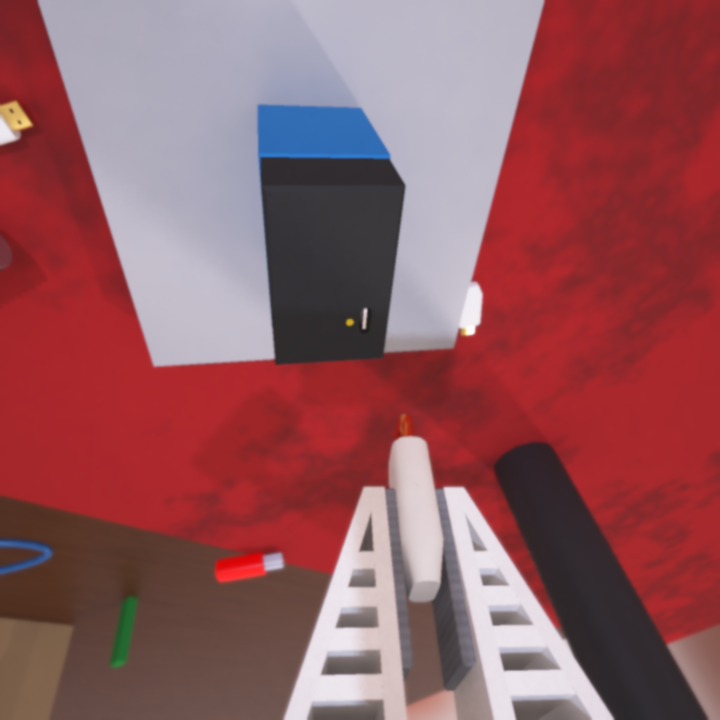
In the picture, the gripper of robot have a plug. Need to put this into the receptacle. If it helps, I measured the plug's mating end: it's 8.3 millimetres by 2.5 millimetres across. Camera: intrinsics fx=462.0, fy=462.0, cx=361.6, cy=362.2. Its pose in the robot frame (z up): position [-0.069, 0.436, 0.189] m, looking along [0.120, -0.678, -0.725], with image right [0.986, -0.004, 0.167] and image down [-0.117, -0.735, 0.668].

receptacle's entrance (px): (365,320)
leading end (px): (402,427)
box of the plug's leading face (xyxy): [394, 413, 410, 439]
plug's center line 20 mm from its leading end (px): (414,519)
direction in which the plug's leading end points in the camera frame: [-0.04, -0.67, 0.74]
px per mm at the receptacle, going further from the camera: 2.8

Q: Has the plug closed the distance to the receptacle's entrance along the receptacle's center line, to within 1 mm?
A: no
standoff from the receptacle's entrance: 4.28 cm
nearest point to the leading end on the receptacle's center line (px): (400,444)
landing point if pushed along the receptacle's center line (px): (365,304)

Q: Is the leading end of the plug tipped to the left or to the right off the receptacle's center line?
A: right

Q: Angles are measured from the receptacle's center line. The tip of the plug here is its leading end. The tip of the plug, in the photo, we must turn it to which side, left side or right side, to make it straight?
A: left

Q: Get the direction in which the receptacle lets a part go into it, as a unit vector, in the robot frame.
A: [0.00, 0.00, -1.00]

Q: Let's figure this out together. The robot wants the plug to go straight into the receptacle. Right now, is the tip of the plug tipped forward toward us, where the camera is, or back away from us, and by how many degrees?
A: Back away from us, 2 degrees.

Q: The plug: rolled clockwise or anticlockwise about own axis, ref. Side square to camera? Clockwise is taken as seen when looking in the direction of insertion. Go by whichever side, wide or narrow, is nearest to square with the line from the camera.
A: clockwise

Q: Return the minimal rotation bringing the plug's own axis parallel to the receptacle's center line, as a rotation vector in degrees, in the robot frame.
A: [0, 8, 0]

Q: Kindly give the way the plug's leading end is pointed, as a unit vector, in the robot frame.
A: [0.13, 0.00, -0.99]

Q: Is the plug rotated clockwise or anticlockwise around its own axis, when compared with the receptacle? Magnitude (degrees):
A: 0°

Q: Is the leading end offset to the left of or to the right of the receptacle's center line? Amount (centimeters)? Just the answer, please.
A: 0.14 cm right

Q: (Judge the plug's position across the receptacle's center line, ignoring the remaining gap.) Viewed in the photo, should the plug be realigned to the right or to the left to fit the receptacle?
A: Left

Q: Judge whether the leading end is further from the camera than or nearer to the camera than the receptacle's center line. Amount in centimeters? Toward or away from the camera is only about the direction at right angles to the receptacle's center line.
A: 0.55 cm nearer

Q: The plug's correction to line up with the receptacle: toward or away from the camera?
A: Away
